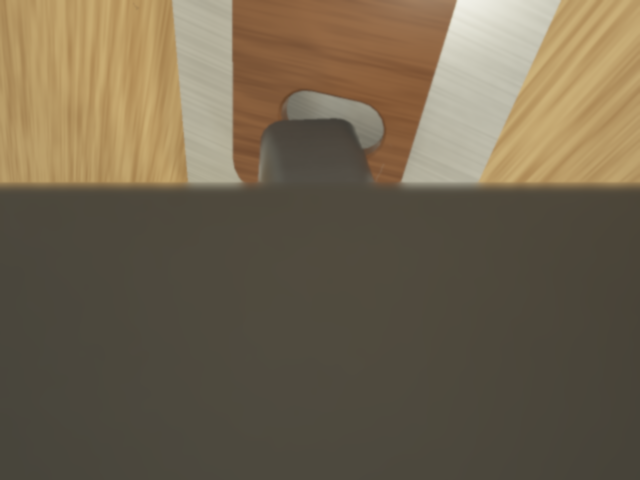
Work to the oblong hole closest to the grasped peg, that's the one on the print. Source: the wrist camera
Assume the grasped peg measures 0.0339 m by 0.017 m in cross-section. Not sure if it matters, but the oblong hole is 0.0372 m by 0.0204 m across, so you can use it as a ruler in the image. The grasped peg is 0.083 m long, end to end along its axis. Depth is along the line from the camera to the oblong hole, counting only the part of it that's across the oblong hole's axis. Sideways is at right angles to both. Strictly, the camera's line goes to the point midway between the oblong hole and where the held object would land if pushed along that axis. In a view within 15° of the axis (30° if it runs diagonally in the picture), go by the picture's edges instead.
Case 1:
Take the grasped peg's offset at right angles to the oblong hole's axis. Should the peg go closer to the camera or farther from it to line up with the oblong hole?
Closer
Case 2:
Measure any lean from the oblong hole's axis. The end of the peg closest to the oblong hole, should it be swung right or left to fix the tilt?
It should be swung right.
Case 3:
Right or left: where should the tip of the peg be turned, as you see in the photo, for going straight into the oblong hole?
right
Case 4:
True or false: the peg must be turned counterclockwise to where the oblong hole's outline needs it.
False
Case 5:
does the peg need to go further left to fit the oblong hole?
no
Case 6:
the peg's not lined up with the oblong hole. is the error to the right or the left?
to the left
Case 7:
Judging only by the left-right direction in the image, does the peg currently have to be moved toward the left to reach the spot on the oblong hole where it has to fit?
No
